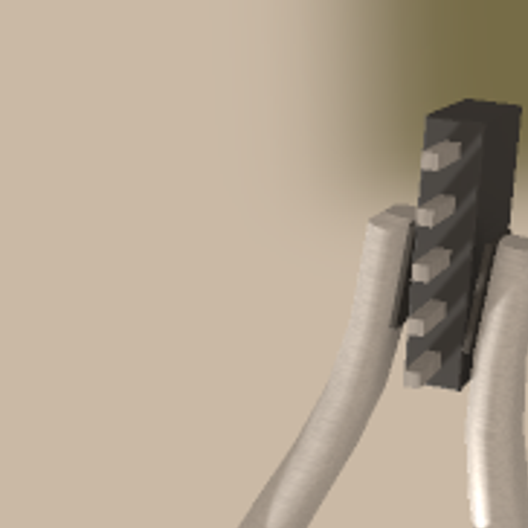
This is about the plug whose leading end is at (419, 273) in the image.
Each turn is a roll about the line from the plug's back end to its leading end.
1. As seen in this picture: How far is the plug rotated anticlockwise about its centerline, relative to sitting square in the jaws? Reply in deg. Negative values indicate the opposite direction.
7
